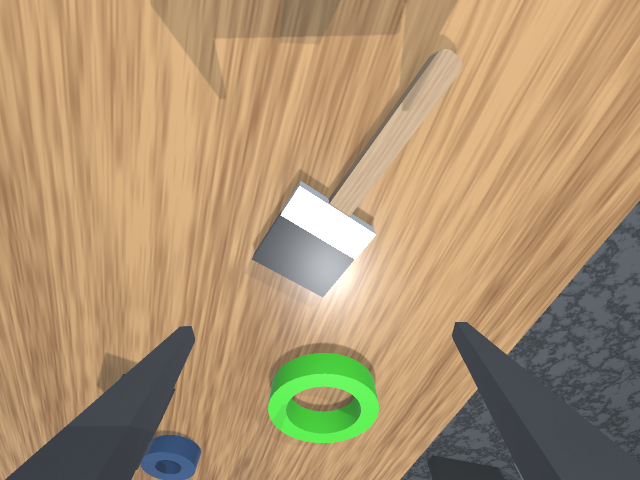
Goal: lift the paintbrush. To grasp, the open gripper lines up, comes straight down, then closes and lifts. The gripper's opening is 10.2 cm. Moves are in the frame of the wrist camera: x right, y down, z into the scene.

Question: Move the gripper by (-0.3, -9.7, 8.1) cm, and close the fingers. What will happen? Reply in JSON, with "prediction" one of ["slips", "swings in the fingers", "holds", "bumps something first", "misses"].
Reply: {"prediction": "bumps something first"}
